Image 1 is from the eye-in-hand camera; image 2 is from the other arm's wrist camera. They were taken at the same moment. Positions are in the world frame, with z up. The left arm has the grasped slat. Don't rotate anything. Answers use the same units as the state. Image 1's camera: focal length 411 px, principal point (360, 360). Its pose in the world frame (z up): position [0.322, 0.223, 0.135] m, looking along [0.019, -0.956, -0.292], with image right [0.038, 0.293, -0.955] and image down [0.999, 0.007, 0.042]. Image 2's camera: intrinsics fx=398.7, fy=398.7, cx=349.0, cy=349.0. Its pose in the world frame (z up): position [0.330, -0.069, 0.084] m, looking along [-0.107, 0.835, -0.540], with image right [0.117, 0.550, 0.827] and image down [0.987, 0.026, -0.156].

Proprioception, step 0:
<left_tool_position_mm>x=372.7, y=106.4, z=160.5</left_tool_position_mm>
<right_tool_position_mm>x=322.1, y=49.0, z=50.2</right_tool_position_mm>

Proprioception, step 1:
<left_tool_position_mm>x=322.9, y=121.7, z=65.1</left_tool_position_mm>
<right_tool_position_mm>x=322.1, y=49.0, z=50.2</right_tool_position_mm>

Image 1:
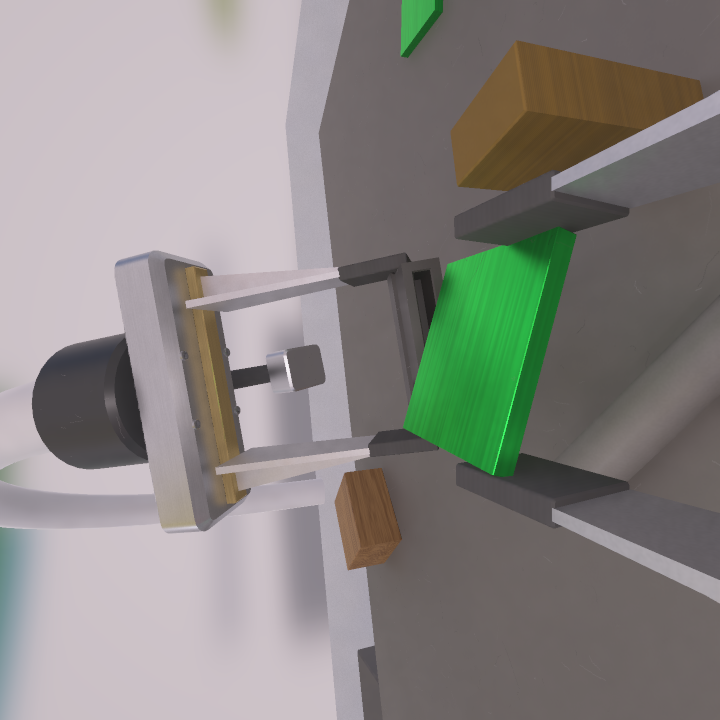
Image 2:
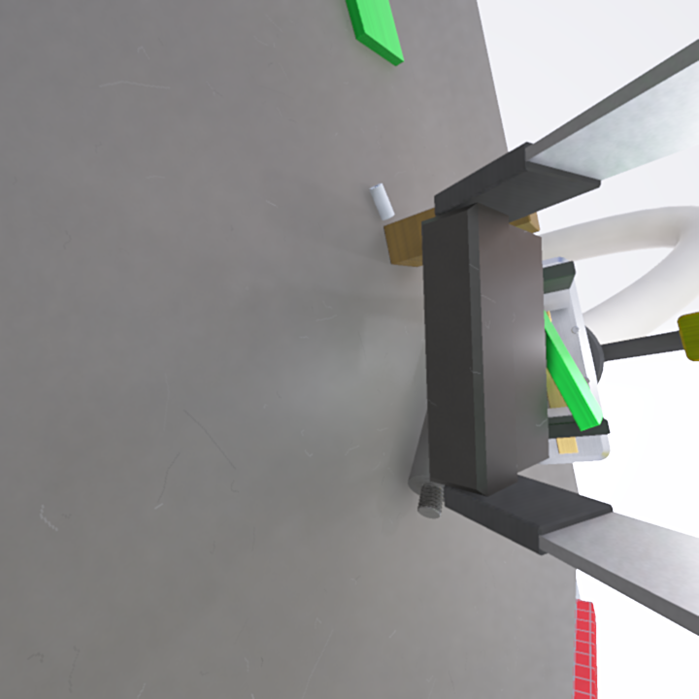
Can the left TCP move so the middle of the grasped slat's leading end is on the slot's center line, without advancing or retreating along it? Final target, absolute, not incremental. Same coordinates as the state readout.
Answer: x=324.2, y=122.5, z=62.1
